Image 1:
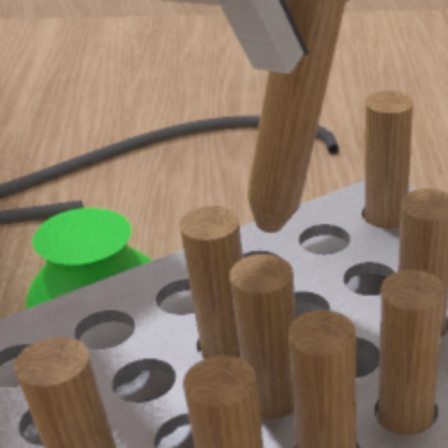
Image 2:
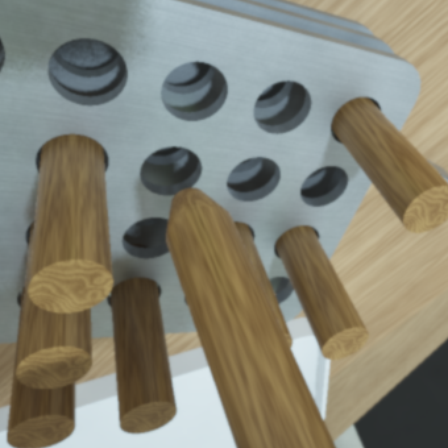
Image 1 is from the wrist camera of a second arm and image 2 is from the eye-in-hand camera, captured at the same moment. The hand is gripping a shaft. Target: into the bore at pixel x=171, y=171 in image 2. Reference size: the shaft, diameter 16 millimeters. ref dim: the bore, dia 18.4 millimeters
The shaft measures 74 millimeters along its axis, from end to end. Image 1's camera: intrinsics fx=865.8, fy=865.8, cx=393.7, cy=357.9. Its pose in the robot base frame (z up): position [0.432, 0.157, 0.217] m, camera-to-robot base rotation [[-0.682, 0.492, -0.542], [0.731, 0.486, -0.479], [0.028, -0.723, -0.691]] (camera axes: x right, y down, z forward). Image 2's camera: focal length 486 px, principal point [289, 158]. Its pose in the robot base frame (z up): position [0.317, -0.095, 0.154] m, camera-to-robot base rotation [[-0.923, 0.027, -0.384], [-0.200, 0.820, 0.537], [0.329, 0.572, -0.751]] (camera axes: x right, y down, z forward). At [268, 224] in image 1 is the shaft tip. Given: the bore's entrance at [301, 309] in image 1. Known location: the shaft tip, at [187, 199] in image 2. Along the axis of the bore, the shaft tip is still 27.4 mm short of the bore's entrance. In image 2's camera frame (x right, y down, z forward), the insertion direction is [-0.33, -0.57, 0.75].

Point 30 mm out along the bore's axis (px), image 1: [297, 232]
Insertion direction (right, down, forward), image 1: [-0.03, 0.72, 0.69]
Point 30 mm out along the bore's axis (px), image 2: [188, 241]
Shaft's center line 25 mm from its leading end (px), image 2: [221, 285]
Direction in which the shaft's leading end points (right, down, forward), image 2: [-0.42, -0.70, 0.58]
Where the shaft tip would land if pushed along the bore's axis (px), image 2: [171, 138]
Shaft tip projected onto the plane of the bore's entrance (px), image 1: [274, 293]
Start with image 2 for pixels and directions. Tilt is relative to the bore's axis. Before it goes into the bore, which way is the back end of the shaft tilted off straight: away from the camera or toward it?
The back end is tilted 12.2° away from the camera.
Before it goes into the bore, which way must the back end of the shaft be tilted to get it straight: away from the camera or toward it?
The back end must be tilted 12.2° toward the camera.
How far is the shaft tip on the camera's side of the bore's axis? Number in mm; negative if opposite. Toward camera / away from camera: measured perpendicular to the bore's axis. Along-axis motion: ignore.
12
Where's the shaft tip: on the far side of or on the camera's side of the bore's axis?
Camera's side
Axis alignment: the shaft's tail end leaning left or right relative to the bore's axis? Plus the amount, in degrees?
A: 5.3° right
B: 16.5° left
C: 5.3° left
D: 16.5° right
A
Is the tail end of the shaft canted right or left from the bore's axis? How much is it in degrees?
5.3° right
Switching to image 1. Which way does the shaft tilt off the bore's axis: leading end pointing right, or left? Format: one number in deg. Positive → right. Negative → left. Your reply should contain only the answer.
-13.0
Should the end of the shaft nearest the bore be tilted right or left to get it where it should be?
right
